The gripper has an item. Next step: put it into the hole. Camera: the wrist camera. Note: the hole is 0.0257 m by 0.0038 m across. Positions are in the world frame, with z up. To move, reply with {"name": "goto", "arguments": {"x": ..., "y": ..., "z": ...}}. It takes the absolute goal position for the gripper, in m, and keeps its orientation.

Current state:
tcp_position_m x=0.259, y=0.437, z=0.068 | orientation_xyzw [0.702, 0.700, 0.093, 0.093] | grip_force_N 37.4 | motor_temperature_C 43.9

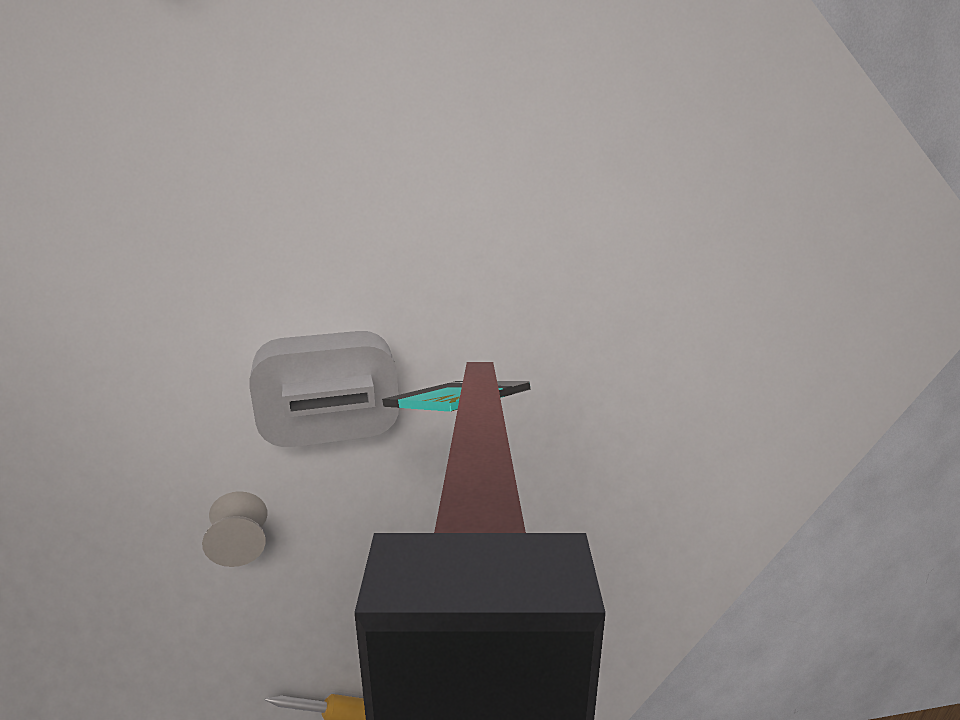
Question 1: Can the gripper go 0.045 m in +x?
{"name": "goto", "arguments": {"x": 0.304, "y": 0.437, "z": 0.068}}
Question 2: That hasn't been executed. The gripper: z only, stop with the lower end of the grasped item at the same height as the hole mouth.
{"name": "goto", "arguments": {"x": 0.259, "y": 0.437, "z": 0.028}}
